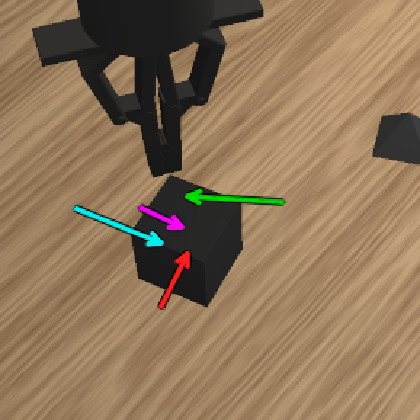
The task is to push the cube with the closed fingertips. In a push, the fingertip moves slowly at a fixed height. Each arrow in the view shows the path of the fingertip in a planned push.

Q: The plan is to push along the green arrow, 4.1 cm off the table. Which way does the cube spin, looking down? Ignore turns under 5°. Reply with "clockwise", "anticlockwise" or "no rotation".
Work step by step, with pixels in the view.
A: The push goes from (282, 202) to (187, 196).
In the view, it goes mostly left.
The center of mass is at (188, 241). Projected to the push's height, it's at (186, 221).
The push's line passes above the center of mass.
Pushing left, above the center of mass, turns it counterclockwise.
Answer: anticlockwise
